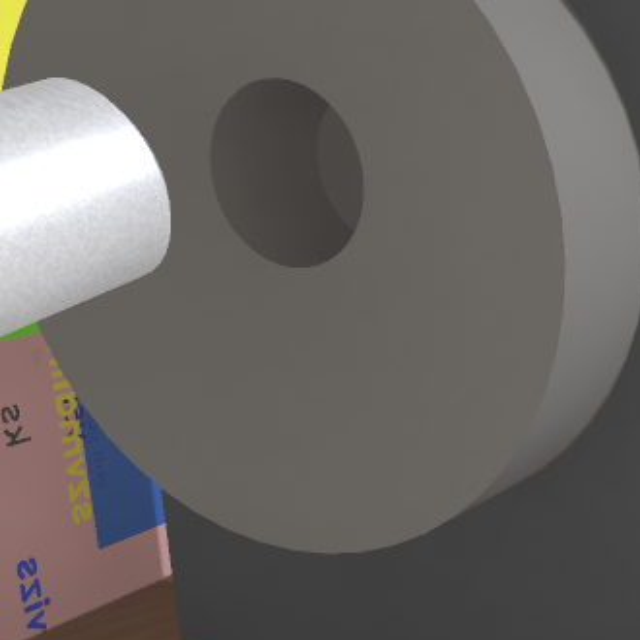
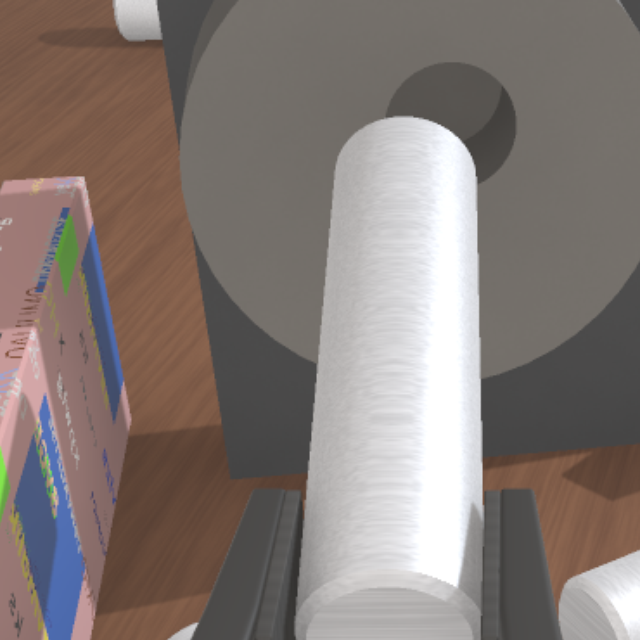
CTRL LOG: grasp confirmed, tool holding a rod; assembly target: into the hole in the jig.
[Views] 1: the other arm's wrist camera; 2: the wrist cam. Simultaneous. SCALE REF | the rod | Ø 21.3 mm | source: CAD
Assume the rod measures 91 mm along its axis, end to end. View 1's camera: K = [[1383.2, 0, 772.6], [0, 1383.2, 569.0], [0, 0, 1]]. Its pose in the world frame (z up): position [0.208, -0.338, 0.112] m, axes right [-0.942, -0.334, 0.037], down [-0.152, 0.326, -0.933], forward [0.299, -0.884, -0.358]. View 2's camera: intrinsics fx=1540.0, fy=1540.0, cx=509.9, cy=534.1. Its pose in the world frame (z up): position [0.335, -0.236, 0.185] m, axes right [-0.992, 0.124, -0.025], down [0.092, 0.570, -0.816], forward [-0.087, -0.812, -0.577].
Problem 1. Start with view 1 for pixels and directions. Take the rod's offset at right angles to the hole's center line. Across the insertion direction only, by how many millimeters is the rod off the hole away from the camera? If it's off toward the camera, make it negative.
+8 mm
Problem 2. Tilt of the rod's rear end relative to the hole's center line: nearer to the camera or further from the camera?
Further
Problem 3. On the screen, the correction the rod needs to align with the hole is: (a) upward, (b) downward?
(b) downward
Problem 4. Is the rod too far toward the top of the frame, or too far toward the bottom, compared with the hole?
Too far toward the top
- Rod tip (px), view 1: (102, 177)
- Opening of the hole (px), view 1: (285, 175)
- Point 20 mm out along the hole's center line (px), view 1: (162, 189)
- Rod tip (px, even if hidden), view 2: (405, 173)
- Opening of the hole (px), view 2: (450, 128)
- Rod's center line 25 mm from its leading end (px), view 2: (402, 274)
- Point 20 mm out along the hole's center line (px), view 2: (462, 174)
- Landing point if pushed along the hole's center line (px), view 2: (397, 128)
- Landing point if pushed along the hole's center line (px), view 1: (224, 165)
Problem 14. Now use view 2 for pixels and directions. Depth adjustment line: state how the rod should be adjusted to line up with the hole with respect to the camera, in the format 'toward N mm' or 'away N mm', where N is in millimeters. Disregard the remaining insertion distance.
away 2 mm
